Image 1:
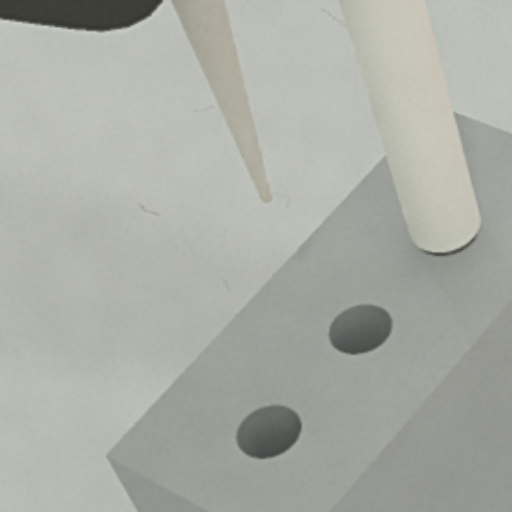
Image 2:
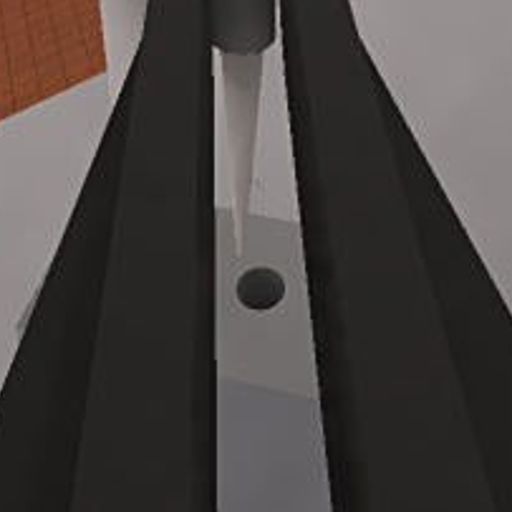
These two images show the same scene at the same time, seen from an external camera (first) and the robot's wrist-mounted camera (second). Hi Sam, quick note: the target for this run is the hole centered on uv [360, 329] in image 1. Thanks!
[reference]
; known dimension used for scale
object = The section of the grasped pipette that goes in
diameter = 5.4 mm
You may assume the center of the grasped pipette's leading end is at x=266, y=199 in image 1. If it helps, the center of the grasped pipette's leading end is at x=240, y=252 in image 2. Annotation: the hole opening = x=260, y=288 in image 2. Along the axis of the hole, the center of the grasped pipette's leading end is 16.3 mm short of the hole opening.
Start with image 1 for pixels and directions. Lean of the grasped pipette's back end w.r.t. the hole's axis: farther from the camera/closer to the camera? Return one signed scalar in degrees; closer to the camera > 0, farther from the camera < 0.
5

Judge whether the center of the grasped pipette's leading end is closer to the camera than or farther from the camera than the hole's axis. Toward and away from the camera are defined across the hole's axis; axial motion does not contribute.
farther

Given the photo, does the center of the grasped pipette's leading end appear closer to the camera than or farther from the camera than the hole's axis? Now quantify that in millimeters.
6 mm farther
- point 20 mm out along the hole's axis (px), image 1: x=313, y=197
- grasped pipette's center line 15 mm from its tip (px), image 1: x=231, y=95
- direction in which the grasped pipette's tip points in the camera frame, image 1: [0.14, 0.51, 0.85]
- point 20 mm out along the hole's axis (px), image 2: x=256, y=186
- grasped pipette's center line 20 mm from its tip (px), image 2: x=241, y=129
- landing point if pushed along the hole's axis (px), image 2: x=245, y=336
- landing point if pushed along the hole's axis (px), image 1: x=307, y=304
